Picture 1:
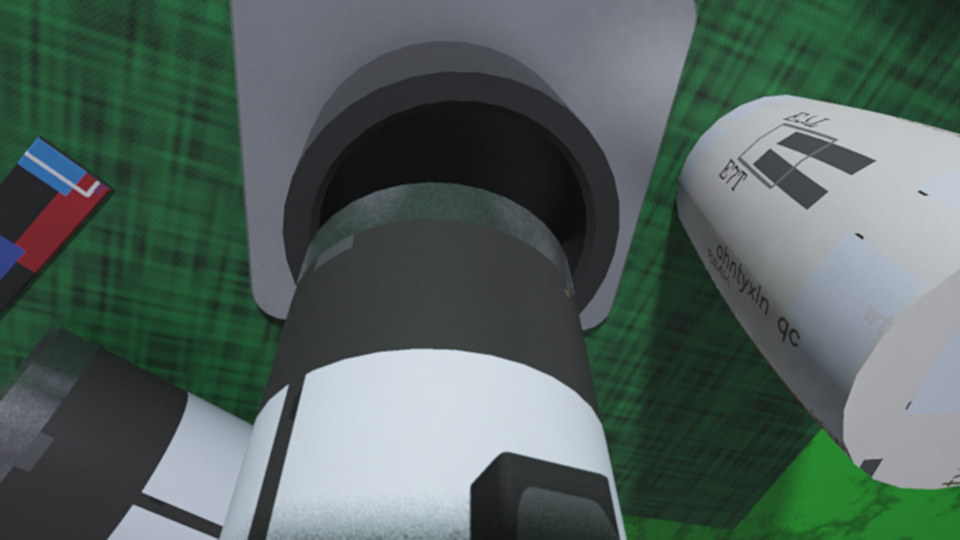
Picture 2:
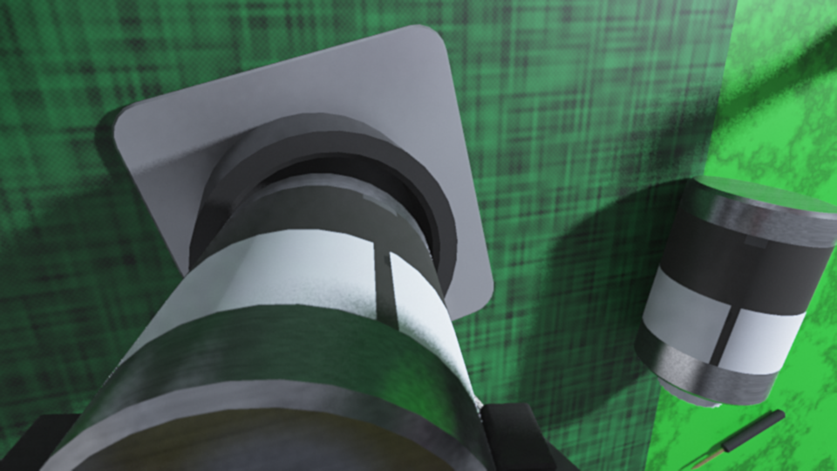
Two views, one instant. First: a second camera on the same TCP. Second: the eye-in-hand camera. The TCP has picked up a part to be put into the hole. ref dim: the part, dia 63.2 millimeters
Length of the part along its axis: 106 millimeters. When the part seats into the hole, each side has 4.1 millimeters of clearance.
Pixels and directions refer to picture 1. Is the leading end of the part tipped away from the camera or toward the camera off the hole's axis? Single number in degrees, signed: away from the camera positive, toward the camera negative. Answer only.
-10
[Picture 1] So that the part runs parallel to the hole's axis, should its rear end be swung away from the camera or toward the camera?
toward
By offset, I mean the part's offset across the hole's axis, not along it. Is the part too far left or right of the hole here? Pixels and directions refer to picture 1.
left
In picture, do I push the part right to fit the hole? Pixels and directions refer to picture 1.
Yes
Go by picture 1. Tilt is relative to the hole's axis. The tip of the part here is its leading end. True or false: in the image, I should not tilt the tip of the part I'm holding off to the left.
False
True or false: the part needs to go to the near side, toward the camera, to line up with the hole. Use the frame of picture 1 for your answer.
True
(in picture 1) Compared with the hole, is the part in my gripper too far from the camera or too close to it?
It's too far from the camera.
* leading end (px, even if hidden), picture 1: (438, 288)
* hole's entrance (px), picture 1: (456, 243)
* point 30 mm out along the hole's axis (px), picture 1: (468, 308)
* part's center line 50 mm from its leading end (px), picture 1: (430, 483)
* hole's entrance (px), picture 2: (333, 264)
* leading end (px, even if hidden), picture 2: (325, 275)
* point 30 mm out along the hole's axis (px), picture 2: (349, 307)
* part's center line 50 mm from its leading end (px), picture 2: (308, 380)
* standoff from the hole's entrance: 17.3 mm
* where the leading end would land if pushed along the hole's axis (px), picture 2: (318, 253)
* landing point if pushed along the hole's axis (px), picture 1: (434, 253)
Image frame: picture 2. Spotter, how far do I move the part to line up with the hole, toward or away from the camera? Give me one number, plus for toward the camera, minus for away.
-5.6 mm
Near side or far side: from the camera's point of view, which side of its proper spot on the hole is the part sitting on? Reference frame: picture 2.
Near side
